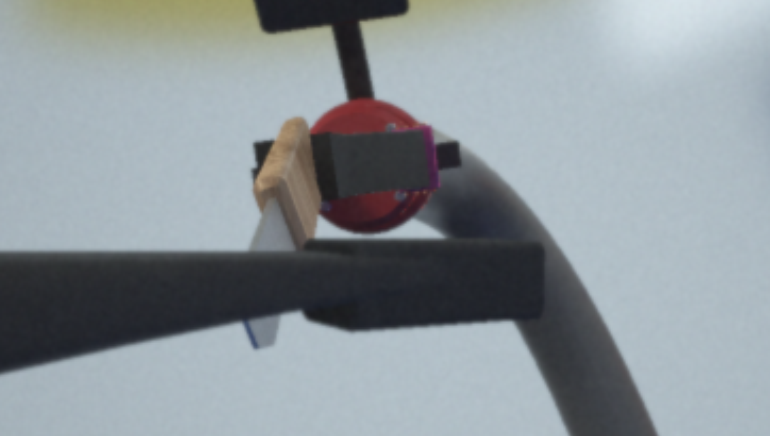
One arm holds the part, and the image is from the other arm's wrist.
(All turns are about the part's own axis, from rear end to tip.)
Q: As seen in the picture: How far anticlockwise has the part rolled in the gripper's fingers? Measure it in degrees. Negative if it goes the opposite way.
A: 8
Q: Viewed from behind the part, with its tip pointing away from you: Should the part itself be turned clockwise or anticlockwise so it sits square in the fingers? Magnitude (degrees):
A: 8° anticlockwise
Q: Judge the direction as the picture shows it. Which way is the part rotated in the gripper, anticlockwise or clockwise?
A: anticlockwise
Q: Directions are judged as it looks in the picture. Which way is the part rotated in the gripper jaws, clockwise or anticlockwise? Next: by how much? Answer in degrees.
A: 8° anticlockwise
